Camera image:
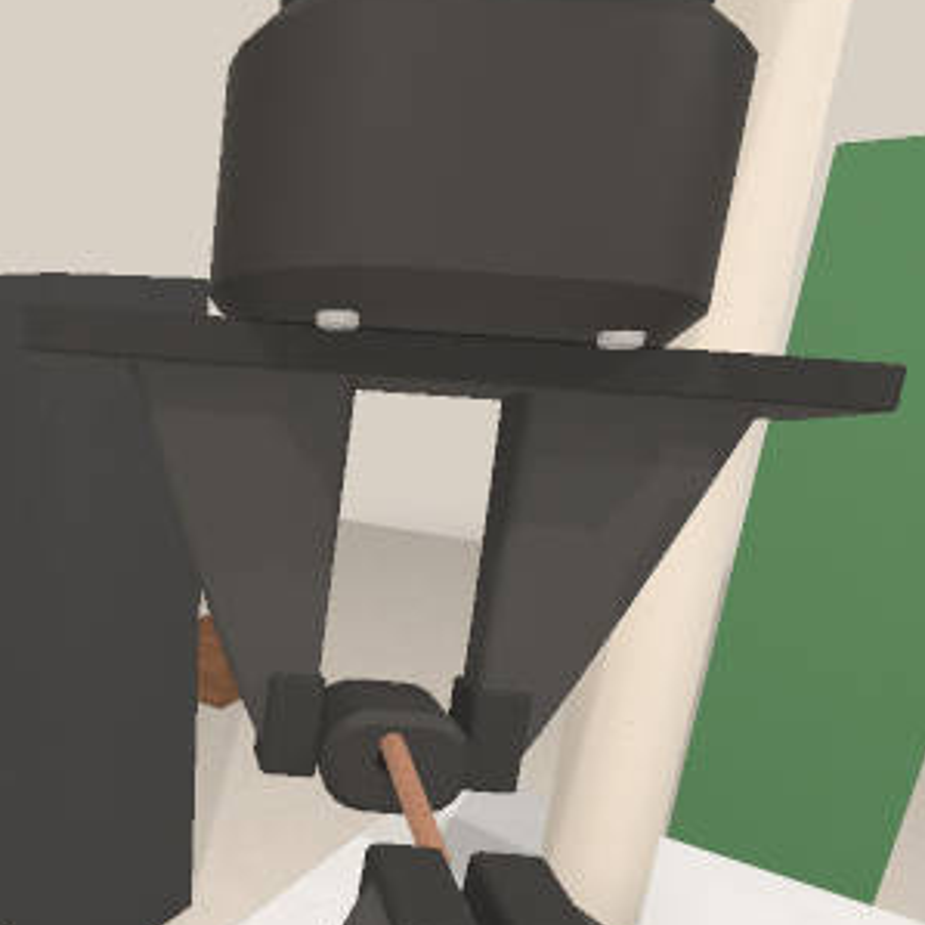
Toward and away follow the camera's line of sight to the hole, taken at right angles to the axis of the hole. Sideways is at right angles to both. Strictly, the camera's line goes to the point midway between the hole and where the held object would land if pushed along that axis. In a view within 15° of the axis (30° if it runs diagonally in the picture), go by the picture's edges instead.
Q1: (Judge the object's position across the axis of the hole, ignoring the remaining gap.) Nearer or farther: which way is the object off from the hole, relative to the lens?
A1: Nearer
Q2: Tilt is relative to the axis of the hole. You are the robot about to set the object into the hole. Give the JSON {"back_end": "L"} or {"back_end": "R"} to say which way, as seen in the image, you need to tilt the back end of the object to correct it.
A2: {"back_end": "R"}
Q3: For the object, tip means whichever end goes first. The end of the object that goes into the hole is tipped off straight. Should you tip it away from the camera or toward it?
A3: away
